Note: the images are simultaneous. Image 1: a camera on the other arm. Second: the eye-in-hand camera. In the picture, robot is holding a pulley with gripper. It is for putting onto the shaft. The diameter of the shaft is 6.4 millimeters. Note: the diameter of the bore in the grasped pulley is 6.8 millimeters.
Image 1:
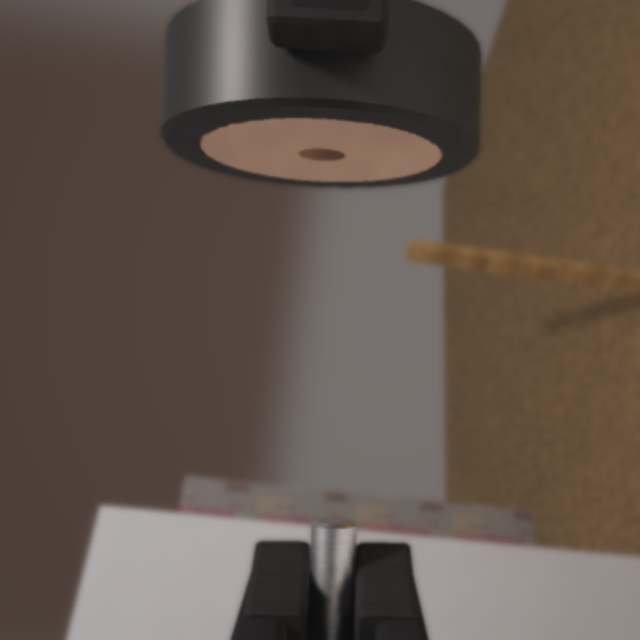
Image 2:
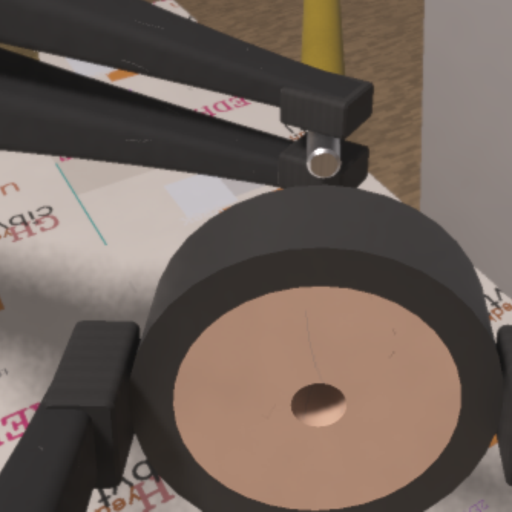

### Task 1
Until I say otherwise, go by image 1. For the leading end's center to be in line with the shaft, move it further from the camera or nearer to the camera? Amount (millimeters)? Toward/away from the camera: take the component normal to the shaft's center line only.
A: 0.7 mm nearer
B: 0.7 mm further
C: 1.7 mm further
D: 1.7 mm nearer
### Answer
B
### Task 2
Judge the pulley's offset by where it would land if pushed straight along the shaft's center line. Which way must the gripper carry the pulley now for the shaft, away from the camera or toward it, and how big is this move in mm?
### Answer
Away from the camera, 0.7 mm.
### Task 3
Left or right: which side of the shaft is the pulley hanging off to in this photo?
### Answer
left
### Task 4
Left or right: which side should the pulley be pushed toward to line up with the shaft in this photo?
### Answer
right
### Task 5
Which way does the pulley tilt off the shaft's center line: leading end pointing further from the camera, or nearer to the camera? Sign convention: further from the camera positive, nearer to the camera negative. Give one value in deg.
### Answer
+1
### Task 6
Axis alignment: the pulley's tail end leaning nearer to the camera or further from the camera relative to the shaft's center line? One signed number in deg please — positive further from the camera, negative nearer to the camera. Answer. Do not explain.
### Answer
-1
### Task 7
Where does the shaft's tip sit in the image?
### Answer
(334, 520)
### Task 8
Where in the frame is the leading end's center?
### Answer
(321, 154)
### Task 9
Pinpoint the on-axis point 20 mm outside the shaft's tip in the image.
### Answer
(338, 376)
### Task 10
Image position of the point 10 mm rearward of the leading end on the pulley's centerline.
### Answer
(324, 87)
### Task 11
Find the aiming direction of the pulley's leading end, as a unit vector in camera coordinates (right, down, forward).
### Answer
[-0.03, 1.00, -0.08]
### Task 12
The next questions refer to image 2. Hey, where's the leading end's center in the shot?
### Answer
(321, 327)
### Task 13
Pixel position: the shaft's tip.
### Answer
(323, 164)
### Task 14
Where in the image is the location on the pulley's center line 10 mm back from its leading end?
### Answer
(319, 378)
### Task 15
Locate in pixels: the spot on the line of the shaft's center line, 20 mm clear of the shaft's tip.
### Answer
(324, 222)
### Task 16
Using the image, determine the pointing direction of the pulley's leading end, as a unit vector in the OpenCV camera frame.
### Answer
[-0.06, -0.39, 0.92]
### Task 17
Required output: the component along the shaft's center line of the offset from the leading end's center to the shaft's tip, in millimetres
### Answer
51.7 mm
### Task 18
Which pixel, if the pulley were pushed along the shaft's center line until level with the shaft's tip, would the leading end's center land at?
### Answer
(320, 148)
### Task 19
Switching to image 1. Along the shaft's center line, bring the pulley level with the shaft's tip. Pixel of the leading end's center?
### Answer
(309, 521)
